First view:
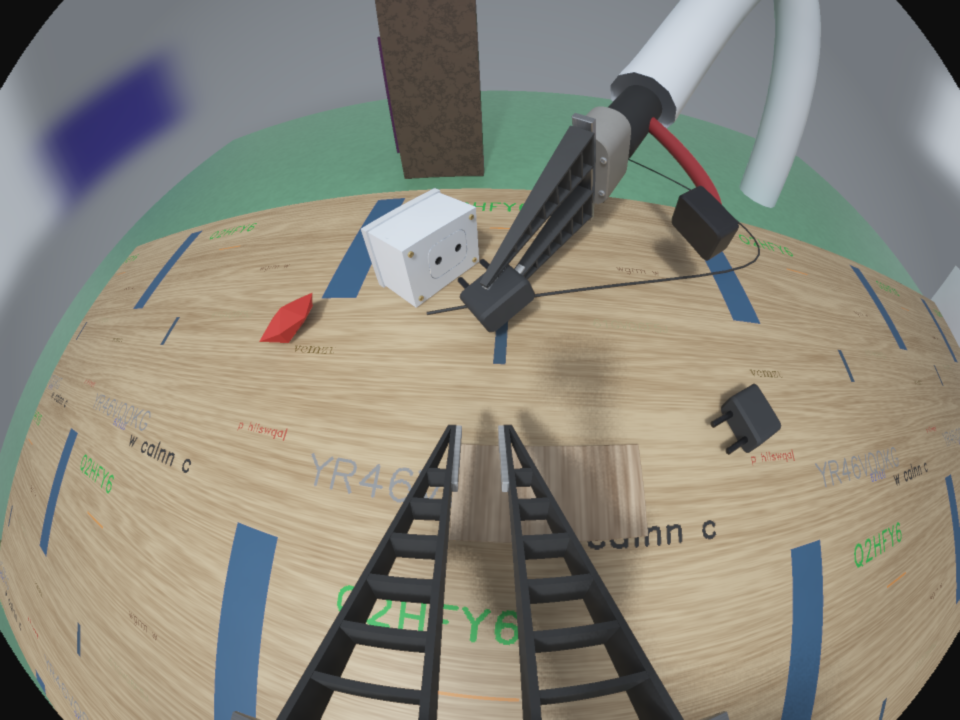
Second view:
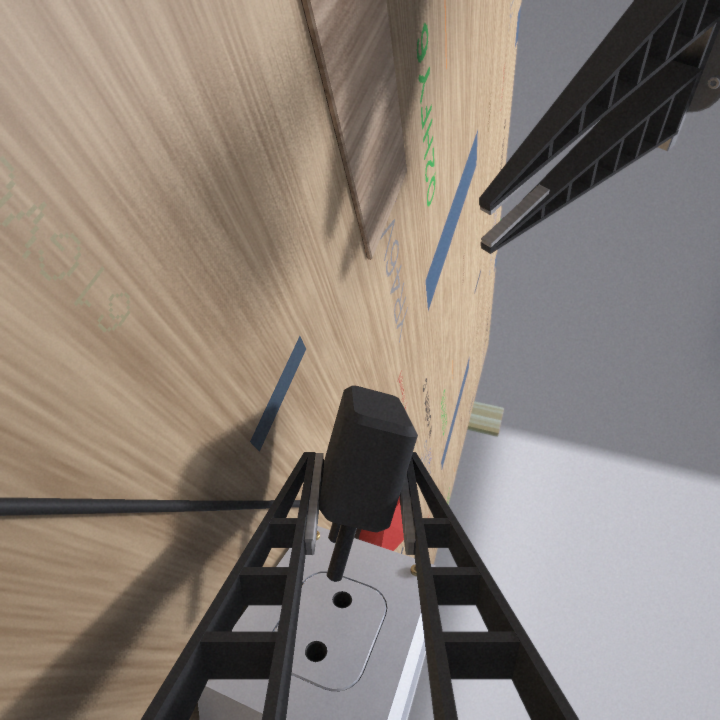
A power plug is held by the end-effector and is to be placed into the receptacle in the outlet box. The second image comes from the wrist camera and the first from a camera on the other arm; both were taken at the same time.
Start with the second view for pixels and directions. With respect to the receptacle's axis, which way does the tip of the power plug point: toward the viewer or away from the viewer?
toward
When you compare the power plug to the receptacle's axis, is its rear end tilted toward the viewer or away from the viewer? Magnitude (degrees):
14.2° away
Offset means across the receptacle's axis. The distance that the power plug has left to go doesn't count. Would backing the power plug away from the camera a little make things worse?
Yes
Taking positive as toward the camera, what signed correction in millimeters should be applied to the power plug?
+2.5 mm
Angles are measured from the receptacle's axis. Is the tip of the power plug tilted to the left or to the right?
The tip is tilted to the left.
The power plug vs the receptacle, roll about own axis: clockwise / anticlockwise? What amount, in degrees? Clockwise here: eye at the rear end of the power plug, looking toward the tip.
21.3° anticlockwise
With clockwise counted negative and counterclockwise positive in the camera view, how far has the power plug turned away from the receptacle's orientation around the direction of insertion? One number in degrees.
+21.3°
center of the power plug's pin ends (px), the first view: (470, 270)
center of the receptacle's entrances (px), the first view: (448, 254)
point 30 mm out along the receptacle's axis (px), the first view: (480, 271)
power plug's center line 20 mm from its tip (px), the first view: (486, 284)
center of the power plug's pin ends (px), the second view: (334, 557)
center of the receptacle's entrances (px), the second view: (329, 623)
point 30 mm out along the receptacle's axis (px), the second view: (333, 548)
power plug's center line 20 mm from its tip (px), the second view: (352, 494)
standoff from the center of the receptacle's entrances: 24.0 mm
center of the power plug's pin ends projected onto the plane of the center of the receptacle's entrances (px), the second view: (331, 616)
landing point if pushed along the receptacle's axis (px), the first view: (446, 256)
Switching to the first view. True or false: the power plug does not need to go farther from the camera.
False
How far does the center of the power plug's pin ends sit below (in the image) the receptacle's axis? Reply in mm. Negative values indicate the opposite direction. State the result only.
2.3
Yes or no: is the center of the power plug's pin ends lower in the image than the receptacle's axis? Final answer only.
yes
